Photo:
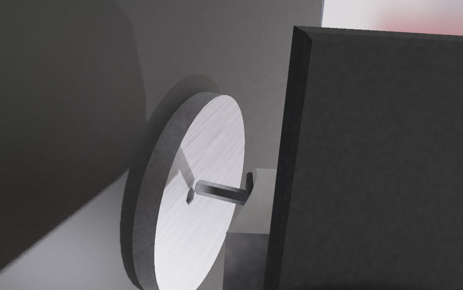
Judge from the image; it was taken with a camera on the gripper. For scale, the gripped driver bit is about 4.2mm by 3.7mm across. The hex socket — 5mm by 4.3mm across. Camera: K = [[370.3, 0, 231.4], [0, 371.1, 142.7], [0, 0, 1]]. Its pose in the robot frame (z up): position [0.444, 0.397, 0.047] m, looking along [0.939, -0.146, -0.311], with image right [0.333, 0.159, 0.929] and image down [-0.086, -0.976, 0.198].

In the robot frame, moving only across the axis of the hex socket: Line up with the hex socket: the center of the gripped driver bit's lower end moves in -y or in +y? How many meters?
-y, 0.0030 m

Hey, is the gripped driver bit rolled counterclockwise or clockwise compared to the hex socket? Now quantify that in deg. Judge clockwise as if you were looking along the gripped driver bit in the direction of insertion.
Can't tell exactly from this view: somewhere between 19.0° clockwise and 12.0° counterclockwise. A closer look or another angle would help.

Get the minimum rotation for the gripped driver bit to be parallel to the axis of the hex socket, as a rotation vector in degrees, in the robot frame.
[1, -1, 0]

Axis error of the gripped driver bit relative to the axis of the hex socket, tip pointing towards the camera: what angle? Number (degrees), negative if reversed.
0.8

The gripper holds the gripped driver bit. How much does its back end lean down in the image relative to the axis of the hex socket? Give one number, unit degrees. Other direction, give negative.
-1.2

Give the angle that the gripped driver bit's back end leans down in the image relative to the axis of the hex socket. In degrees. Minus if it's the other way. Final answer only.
-1.2

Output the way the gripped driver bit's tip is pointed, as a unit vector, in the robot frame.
[-0.02, -0.02, -1.00]
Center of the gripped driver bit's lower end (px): x=197, y=186
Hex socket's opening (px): x=190, y=195
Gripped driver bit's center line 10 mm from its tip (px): x=230, y=194
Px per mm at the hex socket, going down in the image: 3.6
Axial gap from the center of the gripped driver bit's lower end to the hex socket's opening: 0.0014 m
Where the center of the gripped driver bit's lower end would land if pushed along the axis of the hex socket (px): x=192, y=185
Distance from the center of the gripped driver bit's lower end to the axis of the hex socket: 0.0030 m
